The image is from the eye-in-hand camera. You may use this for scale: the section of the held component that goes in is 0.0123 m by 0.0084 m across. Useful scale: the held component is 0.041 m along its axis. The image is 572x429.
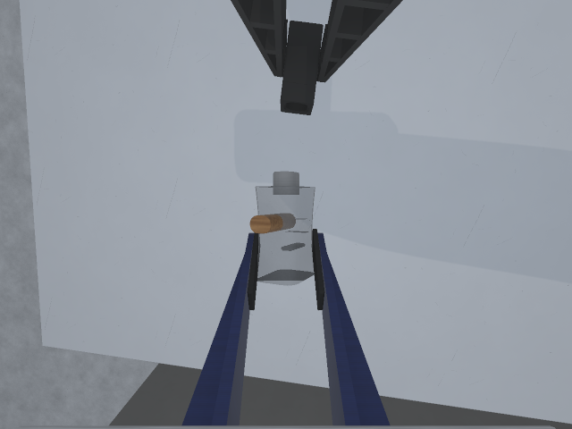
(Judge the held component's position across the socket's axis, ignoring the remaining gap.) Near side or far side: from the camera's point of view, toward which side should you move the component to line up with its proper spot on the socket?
Far side
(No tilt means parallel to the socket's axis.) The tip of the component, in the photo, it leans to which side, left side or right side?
left
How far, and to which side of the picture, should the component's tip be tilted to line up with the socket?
7° to the right
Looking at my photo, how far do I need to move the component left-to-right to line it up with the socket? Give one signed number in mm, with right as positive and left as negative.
+0.8 mm
